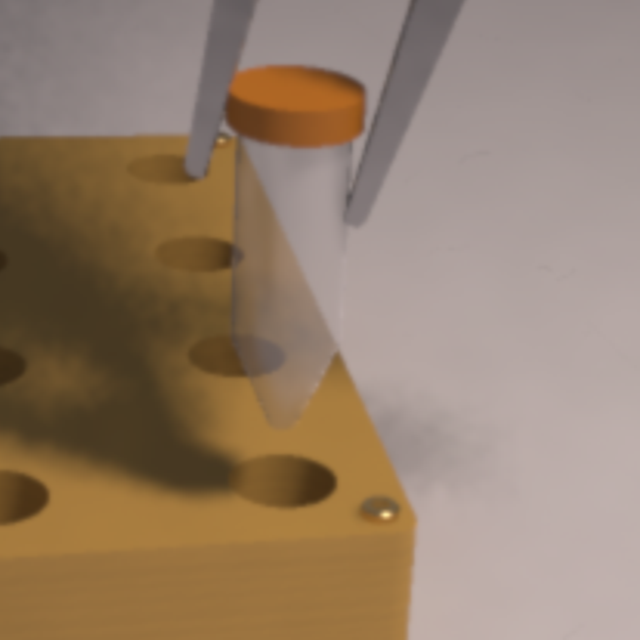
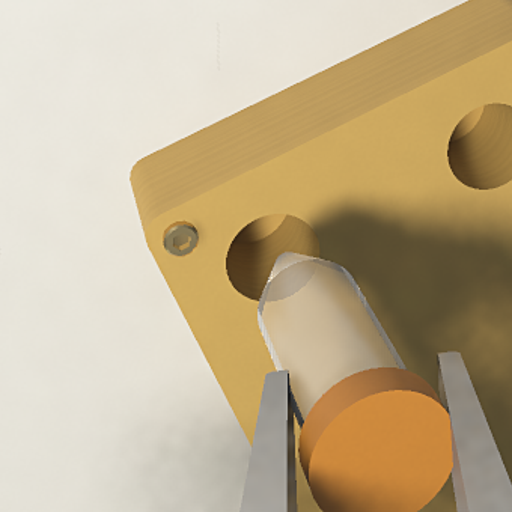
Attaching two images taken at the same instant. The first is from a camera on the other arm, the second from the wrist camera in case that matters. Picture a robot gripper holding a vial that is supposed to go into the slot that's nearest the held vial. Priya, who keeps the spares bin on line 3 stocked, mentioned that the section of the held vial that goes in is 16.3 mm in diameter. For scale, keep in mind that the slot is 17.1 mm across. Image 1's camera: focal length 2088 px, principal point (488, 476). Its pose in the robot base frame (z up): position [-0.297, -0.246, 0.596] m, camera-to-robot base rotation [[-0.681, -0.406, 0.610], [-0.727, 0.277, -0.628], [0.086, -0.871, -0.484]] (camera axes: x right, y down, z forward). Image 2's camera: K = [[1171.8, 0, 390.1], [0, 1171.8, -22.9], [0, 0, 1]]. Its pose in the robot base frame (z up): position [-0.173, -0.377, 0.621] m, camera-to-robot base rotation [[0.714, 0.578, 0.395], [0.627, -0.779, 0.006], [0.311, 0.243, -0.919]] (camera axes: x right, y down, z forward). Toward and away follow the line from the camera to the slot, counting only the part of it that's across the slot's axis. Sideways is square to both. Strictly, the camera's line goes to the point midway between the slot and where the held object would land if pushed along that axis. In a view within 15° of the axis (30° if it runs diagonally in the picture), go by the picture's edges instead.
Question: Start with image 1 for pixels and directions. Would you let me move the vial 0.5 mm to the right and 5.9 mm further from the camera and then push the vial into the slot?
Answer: Yes. It's already straight, so go ahead.
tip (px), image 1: (282, 423)
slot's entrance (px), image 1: (283, 480)
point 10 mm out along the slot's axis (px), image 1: (285, 424)
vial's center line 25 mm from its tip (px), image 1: (288, 271)
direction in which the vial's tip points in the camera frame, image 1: [-0.09, 0.87, 0.48]
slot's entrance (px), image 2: (273, 258)
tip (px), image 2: (287, 263)
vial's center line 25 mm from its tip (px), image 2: (326, 342)
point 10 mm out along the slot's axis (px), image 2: (286, 285)
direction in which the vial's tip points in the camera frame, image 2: [-0.31, -0.24, 0.92]
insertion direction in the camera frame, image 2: [-0.31, -0.24, 0.92]
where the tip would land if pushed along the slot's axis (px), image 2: (269, 228)
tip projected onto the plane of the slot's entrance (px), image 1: (279, 499)
